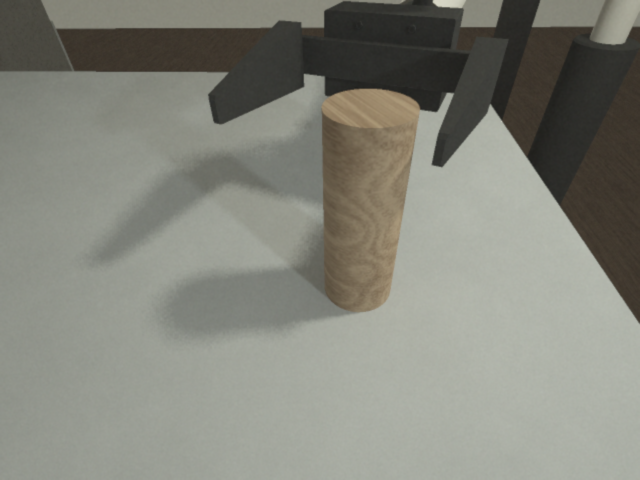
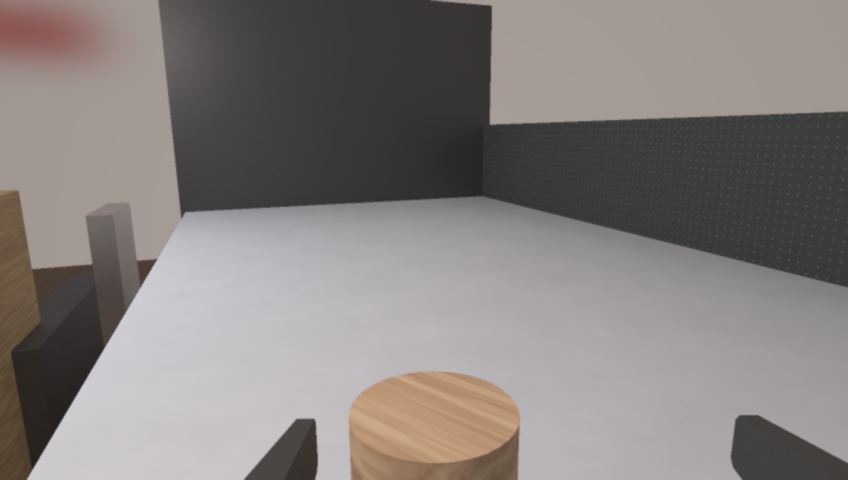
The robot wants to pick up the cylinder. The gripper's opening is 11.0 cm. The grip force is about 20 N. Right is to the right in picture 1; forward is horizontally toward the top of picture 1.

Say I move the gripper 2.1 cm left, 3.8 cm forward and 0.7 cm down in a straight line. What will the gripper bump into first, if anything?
The cylinder
